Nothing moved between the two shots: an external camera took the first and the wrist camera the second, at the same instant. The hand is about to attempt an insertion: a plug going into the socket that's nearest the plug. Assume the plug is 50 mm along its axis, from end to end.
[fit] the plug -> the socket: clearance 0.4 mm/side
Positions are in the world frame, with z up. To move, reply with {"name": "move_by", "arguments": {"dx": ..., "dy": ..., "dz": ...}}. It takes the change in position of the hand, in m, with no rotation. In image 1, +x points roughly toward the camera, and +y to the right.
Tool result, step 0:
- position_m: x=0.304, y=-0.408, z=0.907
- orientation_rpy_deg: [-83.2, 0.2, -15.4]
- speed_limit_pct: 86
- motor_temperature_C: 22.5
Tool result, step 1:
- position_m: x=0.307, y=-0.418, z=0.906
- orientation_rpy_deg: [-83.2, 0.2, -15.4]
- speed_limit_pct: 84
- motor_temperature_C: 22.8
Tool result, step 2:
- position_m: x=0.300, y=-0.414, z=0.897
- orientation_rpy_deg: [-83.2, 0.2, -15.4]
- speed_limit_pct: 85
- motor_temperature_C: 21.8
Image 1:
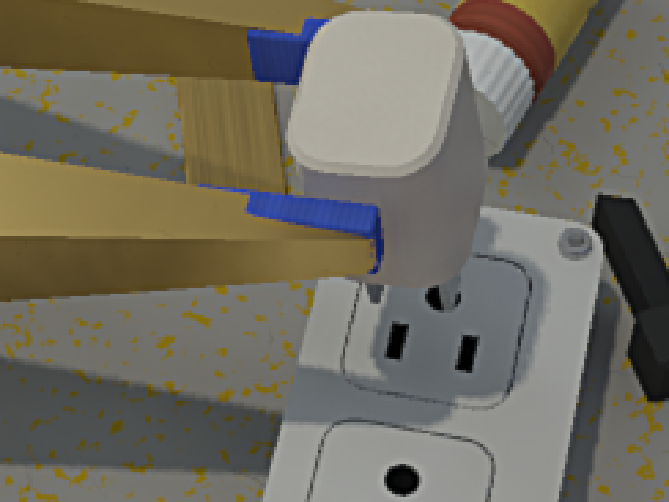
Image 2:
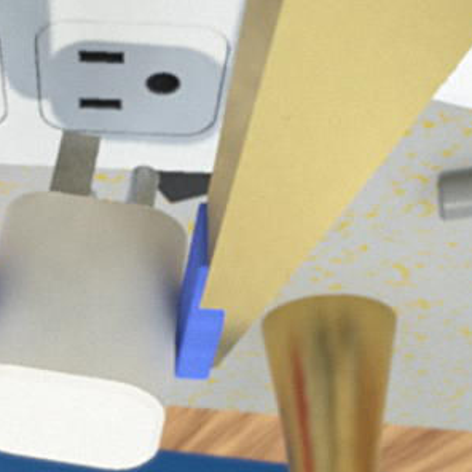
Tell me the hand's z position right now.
0.897
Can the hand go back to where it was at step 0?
{"name": "move_by", "arguments": {"dx": 0.004, "dy": 0.006, "dz": 0.010}}
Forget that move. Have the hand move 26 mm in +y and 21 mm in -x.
{"name": "move_by", "arguments": {"dx": -0.021, "dy": 0.026, "dz": 0.000}}
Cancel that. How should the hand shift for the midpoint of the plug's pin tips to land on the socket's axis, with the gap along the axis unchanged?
{"name": "move_by", "arguments": {"dx": -0.002, "dy": 0.004, "dz": 0.000}}
